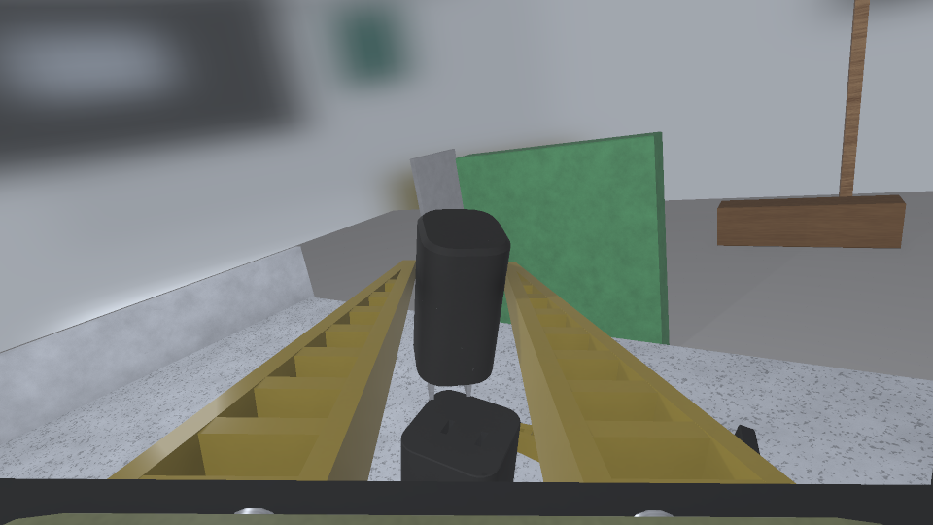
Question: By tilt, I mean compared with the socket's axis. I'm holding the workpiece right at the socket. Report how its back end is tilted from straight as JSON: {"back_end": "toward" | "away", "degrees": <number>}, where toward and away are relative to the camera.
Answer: {"back_end": "toward", "degrees": 7.4}

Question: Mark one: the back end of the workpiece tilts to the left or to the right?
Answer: right

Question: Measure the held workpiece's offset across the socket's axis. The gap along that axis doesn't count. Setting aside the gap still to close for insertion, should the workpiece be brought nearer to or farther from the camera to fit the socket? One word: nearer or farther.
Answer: nearer

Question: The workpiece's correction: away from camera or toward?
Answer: Toward the camera.

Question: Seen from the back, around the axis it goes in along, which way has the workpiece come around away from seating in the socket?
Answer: Counterclockwise

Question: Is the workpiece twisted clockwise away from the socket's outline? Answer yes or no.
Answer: No

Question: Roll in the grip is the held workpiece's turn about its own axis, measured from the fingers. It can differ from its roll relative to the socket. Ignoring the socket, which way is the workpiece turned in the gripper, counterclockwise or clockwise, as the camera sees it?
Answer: It's turned counterclockwise in the gripper.

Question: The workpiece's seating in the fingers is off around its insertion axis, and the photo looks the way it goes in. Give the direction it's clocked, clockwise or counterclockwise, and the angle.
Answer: counterclockwise, 10.5°

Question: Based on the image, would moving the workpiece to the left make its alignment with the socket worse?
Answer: Yes

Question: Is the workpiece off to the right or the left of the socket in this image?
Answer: The left

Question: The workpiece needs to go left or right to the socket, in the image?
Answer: Right
